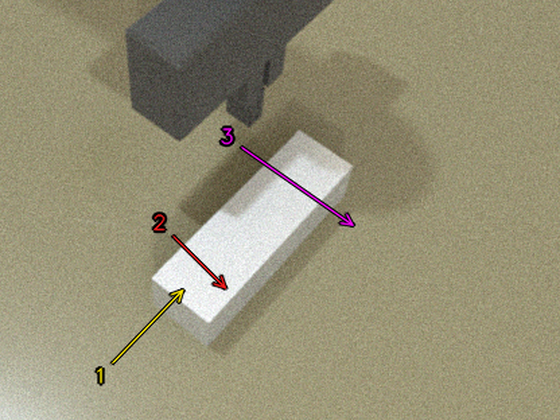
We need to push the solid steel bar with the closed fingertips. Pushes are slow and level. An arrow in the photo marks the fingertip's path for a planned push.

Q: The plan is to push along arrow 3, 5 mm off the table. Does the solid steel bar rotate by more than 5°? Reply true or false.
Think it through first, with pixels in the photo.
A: The push goes from [241, 147] to [352, 224].
In the photo, it goes mostly right.
The center of mass is at [255, 233]. Projected to the push's height, it's at [253, 243].
The push's line passes above the center of mass.
Pushing right, above the center of mass, turns it clockwise.
Answer: true
